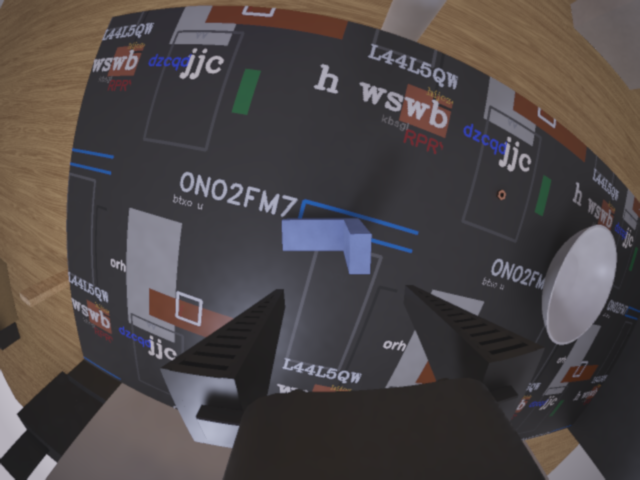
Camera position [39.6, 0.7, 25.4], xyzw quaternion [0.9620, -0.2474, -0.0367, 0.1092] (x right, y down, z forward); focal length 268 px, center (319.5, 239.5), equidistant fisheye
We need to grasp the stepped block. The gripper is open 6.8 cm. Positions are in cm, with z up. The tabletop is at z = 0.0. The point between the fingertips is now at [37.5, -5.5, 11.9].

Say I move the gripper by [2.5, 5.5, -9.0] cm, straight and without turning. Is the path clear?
Yes.

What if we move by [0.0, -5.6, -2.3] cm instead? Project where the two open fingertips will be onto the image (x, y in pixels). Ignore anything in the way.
[330, 345] and [422, 339]

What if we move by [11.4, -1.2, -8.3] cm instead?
[421, 206] and [486, 207]

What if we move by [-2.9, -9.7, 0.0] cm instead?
[322, 414] and [411, 407]

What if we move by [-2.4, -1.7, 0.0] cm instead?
[266, 336] and [379, 334]

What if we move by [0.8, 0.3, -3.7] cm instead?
[299, 266] and [397, 263]

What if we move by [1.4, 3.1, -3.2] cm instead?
[285, 228] and [390, 225]

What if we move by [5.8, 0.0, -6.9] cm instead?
[361, 226] and [441, 225]

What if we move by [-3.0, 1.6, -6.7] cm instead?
[255, 261] and [339, 260]
